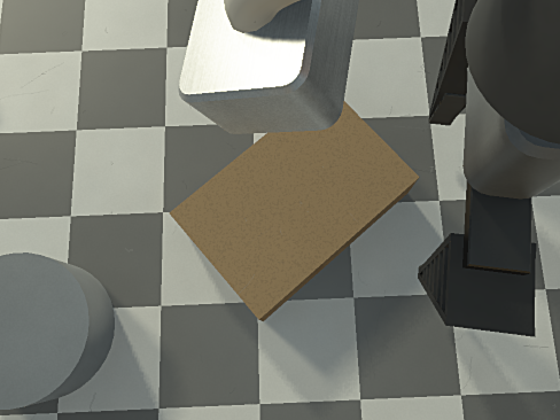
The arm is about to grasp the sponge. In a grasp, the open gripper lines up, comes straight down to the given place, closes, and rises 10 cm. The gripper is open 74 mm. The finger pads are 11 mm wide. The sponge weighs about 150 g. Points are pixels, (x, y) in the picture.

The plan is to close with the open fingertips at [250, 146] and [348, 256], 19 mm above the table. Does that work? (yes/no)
yes
